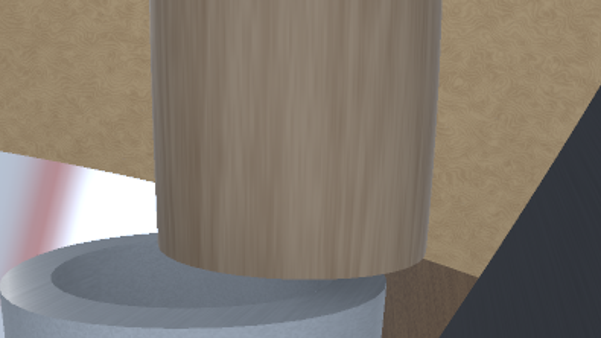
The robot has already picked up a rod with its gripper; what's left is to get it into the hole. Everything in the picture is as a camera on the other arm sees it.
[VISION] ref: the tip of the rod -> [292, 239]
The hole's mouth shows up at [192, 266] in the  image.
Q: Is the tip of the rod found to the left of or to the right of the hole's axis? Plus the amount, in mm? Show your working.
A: Tip at [292, 239], hole at [192, 266]
Gap along the axis ≈ 3.2 mm
Pushed straight in, it lands at [291, 265]
Its miss has a component of 98.4 px right
Scale that way ≈ 8.57 px/mm
Offset = 98.4 / 8.57 = 11.5 mm
=> 11.5 mm right

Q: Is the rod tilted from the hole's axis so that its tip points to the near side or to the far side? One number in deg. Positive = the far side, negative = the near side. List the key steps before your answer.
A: If it were straight, the rod would be seen about 79° from end-on
It's seen about 76° from end-on
Its rear end leans 79 - 76 = 3° to the near side, so its tip points to the far side
=> 3

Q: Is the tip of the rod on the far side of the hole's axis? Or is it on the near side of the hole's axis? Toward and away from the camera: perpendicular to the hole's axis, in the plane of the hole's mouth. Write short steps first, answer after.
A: Tip at [292, 239], hole at [192, 266]
Gap along the axis ≈ 3.2 mm
Pushed straight in, it lands at [291, 265]
Its miss has a component of 2.5 px to the far side
Scale that way ≈ 2.0 px/mm
Offset = 2.5 / 2.0 = 1.2 mm
=> far side
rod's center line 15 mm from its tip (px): [294, 111]
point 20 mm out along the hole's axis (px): [193, 93]
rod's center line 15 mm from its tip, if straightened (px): [297, 111]
